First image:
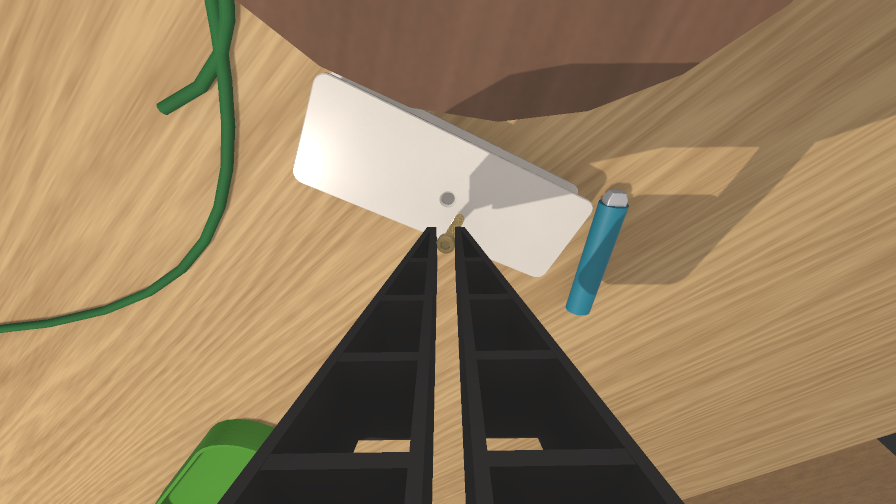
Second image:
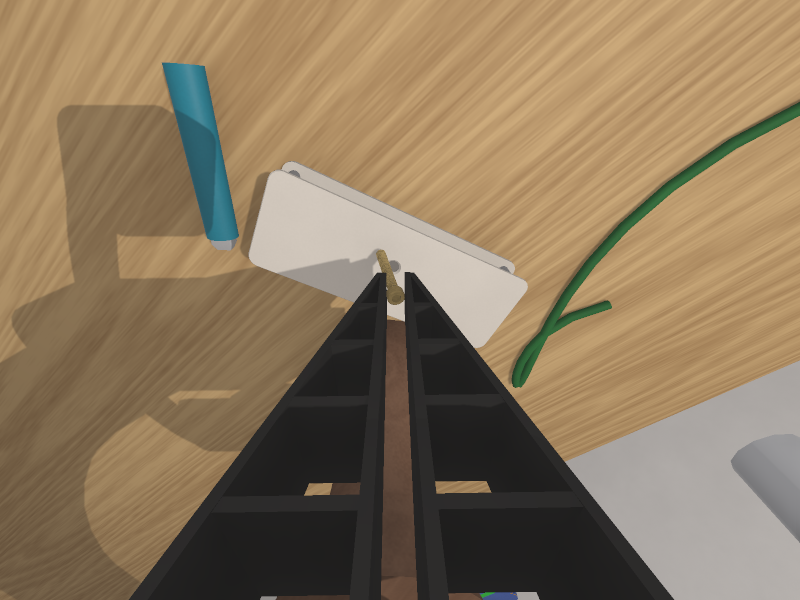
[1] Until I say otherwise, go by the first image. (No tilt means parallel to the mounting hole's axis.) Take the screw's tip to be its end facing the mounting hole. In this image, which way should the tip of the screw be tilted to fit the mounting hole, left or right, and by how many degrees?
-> Left, 11 degrees
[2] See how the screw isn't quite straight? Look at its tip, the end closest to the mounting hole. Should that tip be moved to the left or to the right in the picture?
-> Left
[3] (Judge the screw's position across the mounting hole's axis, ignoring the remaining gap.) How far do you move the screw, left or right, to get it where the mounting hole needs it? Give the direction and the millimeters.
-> 4 mm left
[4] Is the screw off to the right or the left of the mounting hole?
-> It's off to the right.
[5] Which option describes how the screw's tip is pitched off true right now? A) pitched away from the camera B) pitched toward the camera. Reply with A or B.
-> A
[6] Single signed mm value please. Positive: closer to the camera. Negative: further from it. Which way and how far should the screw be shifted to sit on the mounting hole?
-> 8
